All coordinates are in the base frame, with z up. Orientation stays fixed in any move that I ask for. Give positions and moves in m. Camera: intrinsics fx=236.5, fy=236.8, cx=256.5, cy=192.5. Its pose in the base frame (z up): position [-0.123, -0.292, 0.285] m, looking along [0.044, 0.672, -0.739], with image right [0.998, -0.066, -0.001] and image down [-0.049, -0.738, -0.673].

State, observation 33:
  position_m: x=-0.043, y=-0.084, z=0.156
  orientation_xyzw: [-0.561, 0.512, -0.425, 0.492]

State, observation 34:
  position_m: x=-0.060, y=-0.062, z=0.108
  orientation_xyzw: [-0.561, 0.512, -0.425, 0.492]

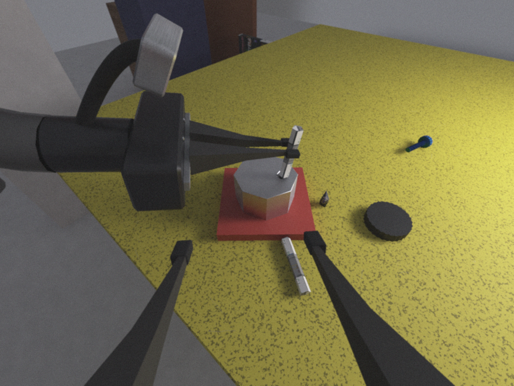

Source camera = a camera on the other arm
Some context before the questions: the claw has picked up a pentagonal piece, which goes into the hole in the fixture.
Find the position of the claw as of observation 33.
x=-0.043, y=-0.084, z=0.156
